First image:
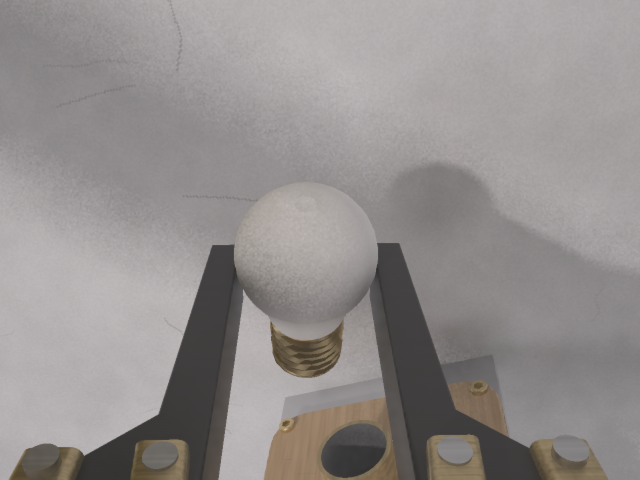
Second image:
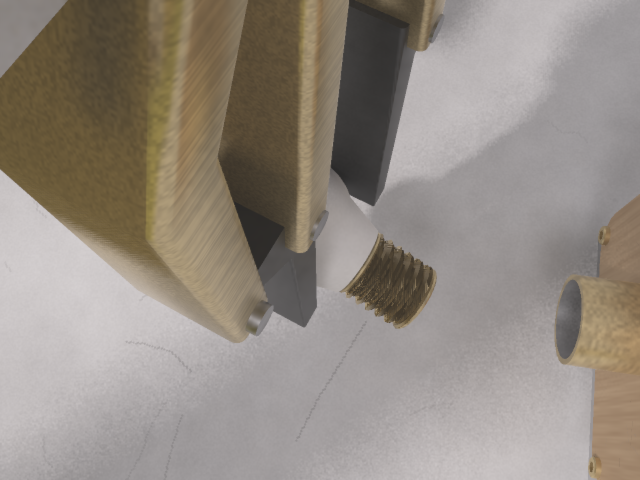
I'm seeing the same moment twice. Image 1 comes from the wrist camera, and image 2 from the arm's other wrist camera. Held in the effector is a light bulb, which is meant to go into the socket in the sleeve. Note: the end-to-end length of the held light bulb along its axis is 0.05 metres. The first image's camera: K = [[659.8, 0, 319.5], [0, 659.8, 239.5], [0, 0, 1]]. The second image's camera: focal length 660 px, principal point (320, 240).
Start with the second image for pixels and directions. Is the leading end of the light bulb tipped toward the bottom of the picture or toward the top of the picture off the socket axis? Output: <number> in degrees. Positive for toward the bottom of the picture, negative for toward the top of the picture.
+24
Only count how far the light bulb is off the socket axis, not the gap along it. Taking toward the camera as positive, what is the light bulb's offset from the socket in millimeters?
-0.7 mm
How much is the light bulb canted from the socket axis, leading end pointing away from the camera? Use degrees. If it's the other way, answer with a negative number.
+15
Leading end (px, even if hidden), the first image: (307, 349)
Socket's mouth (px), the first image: (353, 449)
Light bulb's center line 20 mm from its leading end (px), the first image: (306, 299)
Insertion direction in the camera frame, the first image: [0.34, 0.83, 0.45]
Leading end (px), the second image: (416, 299)
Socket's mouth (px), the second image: (568, 319)
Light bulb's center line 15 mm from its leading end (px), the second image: (363, 265)
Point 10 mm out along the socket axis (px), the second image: (523, 312)
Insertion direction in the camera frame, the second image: [0.99, 0.13, -0.08]
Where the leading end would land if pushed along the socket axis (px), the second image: (566, 321)
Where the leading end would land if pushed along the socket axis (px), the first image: (352, 447)
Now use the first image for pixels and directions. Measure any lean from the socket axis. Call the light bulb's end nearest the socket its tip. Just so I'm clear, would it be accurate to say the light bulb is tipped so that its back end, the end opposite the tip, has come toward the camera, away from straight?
Yes
